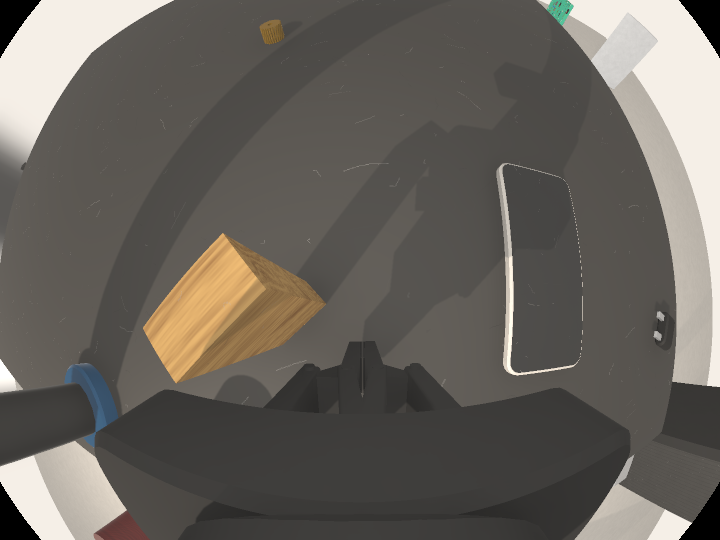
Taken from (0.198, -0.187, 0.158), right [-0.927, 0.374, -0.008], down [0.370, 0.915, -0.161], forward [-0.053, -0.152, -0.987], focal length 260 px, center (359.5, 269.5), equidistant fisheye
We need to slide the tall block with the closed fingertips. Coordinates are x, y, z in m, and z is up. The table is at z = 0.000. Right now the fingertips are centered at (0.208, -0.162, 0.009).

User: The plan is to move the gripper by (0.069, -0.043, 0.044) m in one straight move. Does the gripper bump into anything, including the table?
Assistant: Yes

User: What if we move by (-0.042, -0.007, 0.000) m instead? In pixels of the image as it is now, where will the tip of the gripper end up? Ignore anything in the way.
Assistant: (424, 317)

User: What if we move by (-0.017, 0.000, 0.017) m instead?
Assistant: (393, 350)

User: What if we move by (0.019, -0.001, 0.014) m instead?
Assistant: (328, 371)
